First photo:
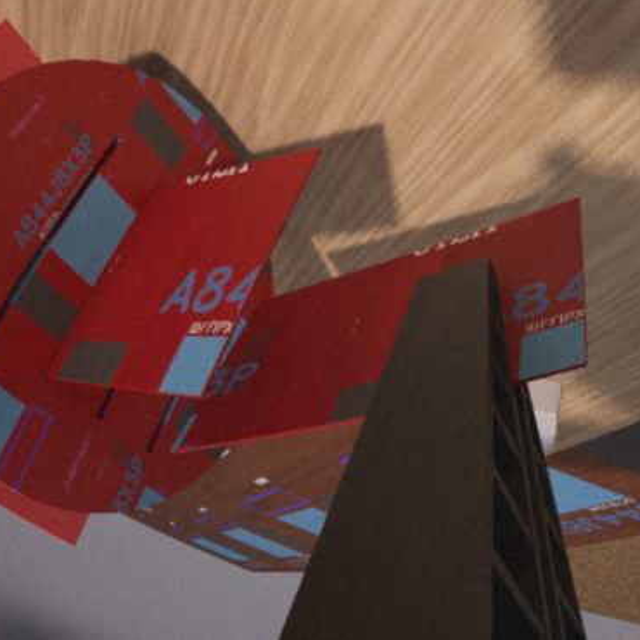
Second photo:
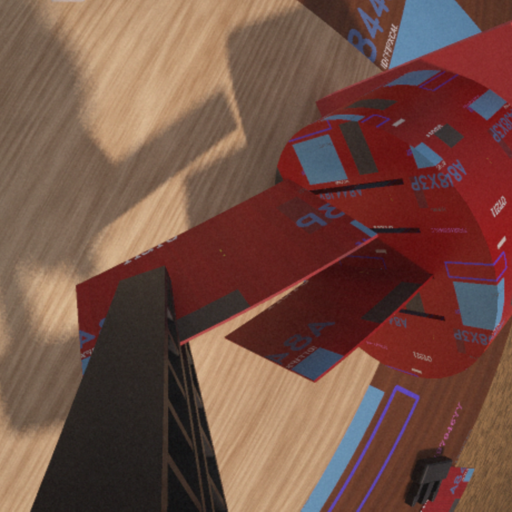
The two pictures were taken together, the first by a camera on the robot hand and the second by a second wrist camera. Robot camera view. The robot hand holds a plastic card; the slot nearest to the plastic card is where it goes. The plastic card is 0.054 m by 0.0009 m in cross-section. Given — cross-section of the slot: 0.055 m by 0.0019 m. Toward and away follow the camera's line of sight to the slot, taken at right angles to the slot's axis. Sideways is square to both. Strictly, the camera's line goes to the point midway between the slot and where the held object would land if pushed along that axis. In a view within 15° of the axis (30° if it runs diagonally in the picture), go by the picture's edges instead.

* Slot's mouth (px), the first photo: (194, 354)
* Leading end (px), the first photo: (219, 369)
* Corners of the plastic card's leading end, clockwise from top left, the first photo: (257, 304), (259, 306), (175, 449), (172, 446)
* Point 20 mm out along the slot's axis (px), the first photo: (250, 355)
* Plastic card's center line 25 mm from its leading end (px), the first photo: (306, 347)
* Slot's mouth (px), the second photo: (343, 188)
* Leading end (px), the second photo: (327, 202)
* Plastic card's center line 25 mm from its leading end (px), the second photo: (259, 239)
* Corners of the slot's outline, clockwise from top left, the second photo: (296, 192), (400, 178), (403, 184), (298, 196)
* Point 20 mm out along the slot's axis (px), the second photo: (301, 216)
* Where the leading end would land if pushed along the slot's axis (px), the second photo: (350, 187)
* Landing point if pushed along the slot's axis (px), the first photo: (189, 367)

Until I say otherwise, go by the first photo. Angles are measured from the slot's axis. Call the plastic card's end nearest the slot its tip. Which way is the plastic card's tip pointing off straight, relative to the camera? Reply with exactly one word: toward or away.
toward

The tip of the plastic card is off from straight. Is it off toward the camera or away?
toward

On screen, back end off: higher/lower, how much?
Higher, 12°

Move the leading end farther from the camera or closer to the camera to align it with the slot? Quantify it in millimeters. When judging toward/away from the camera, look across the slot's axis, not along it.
1.6 mm farther

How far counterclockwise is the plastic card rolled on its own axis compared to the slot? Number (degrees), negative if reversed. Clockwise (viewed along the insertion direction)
-17

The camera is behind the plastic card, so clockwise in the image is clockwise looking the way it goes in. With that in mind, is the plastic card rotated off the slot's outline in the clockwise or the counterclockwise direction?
It's rotated off in the clockwise direction.

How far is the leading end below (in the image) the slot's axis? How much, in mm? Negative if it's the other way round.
3.4

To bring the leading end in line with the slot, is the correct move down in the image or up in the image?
Up
